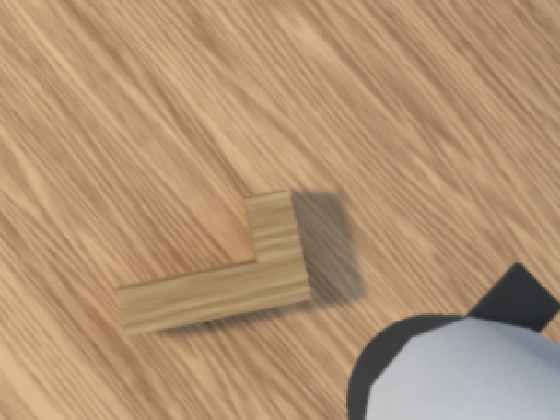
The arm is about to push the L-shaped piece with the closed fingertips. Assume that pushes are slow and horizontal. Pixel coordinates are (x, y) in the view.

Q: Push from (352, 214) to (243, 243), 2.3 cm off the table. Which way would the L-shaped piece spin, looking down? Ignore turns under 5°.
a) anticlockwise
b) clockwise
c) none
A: a
